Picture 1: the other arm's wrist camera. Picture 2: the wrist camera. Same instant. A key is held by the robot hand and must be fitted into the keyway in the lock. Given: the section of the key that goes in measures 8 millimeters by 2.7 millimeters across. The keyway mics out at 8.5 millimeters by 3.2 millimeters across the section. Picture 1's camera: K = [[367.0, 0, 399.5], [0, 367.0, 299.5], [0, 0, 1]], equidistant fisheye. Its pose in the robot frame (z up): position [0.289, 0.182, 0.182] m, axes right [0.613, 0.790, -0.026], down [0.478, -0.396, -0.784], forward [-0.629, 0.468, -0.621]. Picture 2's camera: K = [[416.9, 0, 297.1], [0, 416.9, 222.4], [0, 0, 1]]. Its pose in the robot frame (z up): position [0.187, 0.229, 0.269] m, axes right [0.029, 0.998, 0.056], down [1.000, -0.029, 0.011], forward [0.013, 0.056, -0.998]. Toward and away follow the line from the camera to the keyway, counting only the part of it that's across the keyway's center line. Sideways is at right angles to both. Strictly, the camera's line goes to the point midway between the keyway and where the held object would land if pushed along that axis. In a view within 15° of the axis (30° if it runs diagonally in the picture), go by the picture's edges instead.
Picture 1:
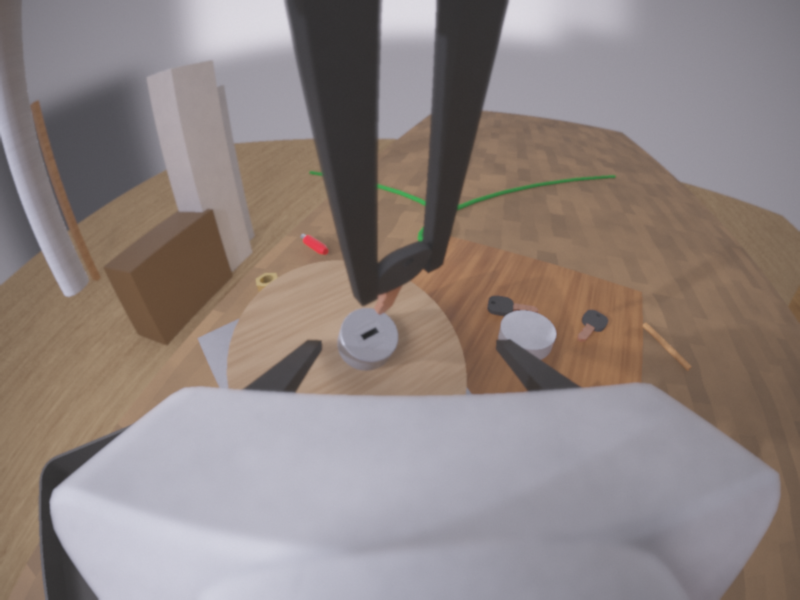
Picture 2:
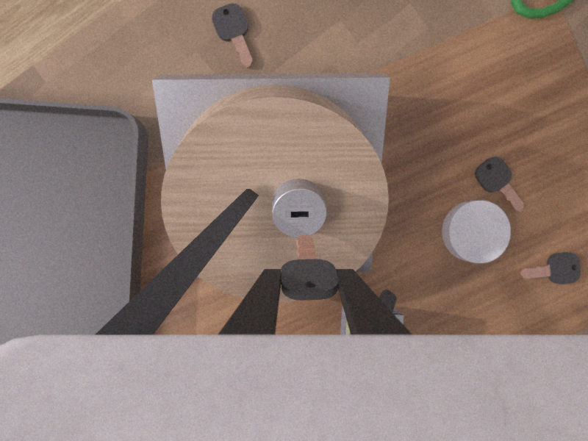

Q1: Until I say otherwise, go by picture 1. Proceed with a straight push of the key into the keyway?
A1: Yes. It's lined up and straight, so slide it straight in.
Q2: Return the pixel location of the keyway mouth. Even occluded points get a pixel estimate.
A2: [369, 333]
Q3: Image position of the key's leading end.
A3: [380, 311]
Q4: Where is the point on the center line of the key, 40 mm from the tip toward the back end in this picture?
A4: [408, 251]
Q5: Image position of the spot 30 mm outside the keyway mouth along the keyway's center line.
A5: [384, 301]
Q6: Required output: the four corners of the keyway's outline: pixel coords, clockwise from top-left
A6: [360, 334], [375, 326], [379, 332], [363, 340]
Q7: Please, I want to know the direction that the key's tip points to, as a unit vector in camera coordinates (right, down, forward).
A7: [-0.26, 0.48, 0.84]
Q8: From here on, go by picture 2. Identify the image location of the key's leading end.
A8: [302, 237]
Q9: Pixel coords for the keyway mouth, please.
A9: [299, 214]
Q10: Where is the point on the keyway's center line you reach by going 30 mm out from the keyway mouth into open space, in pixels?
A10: [304, 246]
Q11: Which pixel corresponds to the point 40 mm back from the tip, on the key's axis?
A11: [311, 294]
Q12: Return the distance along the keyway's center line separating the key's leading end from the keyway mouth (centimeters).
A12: 2.23 cm
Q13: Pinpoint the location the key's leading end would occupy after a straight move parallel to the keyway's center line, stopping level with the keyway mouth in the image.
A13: [299, 214]
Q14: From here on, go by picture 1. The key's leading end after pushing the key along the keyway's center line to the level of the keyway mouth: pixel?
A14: [369, 333]
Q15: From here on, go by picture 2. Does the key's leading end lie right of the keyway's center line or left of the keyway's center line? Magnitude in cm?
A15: Left, 0.01 cm
